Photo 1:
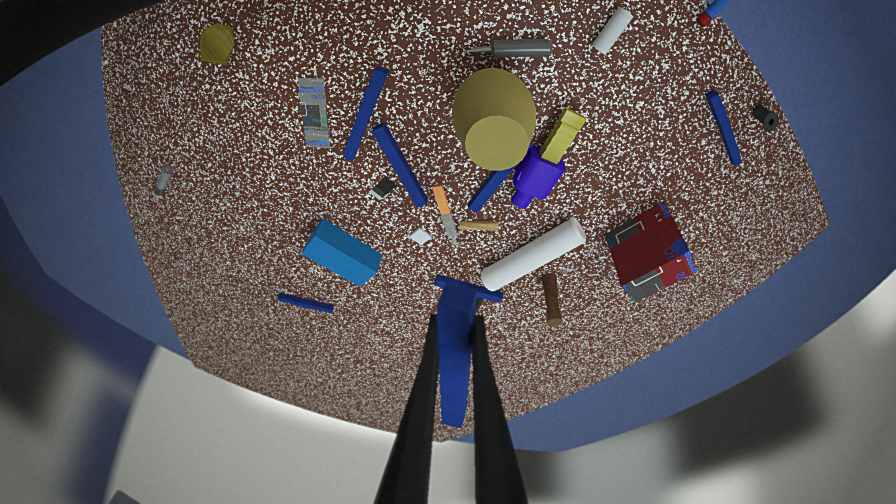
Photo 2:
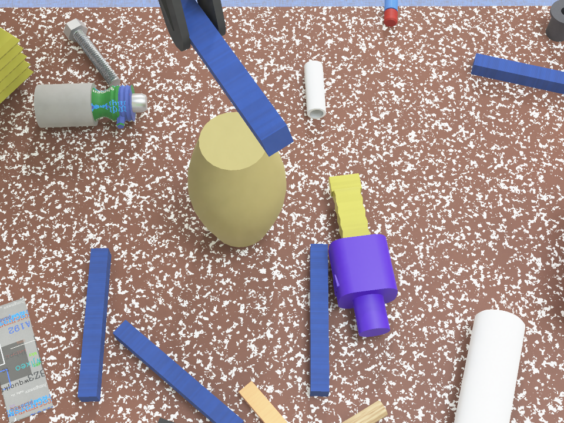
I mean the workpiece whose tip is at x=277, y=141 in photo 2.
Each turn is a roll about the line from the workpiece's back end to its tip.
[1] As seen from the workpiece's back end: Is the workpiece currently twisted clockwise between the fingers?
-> Yes

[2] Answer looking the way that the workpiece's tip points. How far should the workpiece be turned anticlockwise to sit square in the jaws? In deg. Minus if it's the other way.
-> 14
